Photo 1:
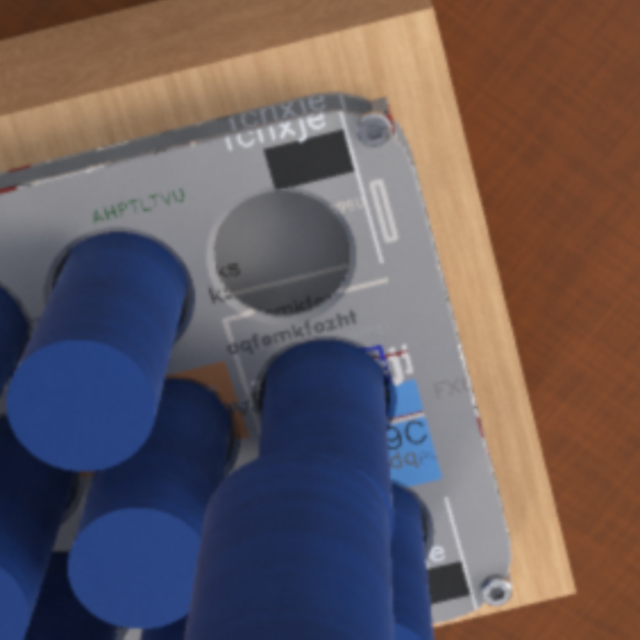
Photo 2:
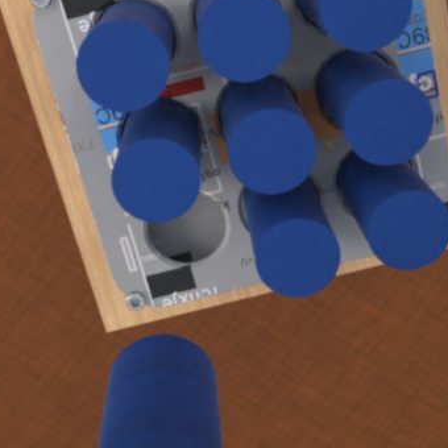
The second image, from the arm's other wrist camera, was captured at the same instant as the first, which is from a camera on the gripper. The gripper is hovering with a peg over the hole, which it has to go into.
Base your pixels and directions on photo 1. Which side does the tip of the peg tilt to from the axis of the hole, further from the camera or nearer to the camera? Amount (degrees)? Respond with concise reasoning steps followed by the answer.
If it were straight, the peg would be seen about 35° from end-on
It's seen about 38° from end-on
Its rear end leans 38 - 35 = 3° further from the camera, so its tip points nearer to the camera
Final answer: 3° nearer
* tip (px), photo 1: (296, 530)
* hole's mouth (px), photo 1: (281, 256)
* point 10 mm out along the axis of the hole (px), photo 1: (279, 278)
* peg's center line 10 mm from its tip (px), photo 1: (293, 582)
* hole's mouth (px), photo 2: (186, 228)
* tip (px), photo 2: (162, 383)
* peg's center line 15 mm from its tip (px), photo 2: (161, 423)
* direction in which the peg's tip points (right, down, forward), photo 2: [-0.06, -0.22, 0.97]
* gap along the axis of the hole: 88.3 mm
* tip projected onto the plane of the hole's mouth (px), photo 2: (171, 228)
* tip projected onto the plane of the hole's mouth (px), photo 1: (308, 255)
